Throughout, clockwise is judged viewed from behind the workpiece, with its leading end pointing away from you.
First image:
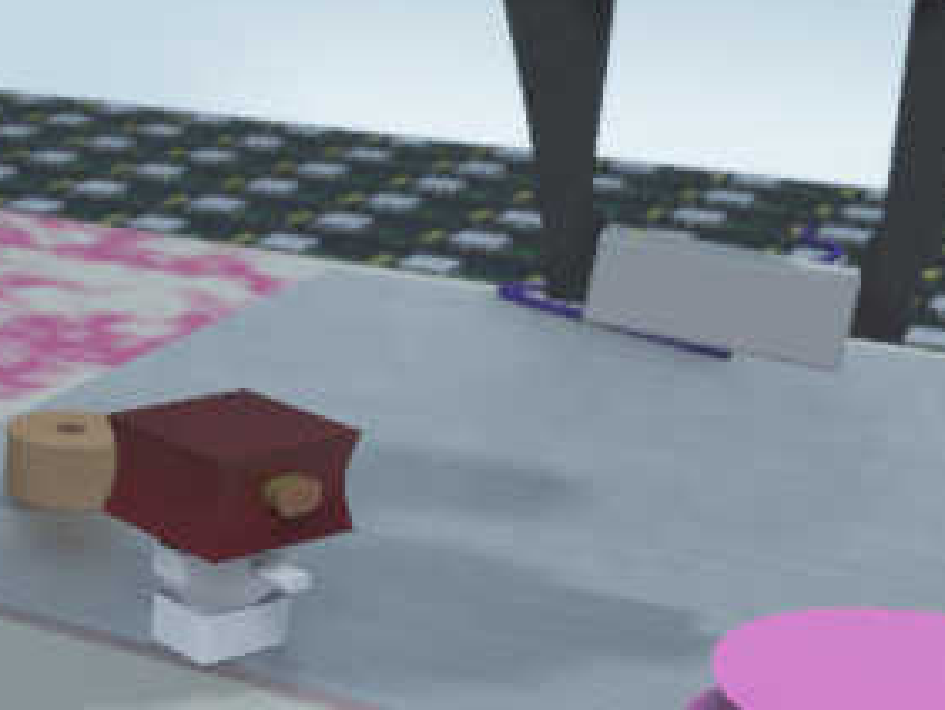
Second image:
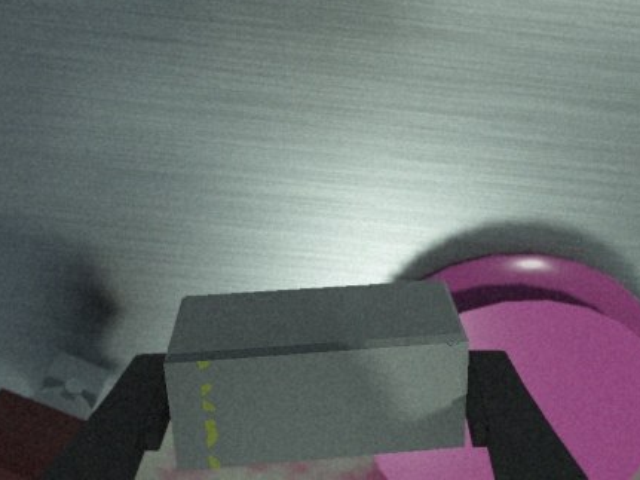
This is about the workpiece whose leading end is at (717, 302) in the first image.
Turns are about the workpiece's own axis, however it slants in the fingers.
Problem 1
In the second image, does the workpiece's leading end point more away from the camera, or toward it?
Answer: away
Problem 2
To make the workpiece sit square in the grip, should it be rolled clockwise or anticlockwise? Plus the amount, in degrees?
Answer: 5° clockwise
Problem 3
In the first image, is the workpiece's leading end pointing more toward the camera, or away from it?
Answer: toward
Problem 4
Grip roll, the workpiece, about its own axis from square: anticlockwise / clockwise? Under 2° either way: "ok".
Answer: anticlockwise
